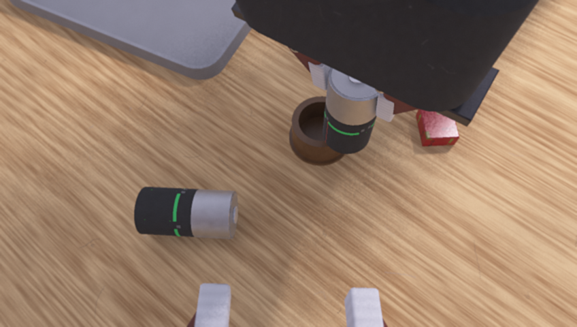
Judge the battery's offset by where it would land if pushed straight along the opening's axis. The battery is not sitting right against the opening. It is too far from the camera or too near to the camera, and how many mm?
Too near to the camera, by 10.4 mm.
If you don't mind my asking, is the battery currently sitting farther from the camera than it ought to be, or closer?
closer
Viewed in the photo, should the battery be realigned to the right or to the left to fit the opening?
Left
